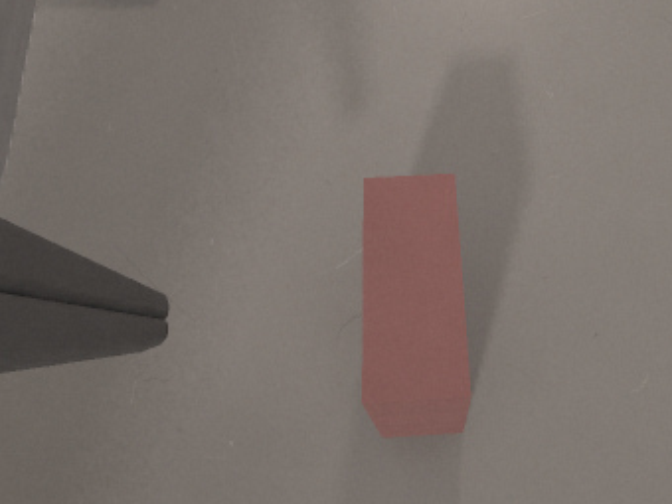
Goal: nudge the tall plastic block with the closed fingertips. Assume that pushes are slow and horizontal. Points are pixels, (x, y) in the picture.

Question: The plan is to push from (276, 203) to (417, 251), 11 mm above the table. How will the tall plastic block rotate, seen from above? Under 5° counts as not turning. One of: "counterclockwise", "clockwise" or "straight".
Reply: clockwise
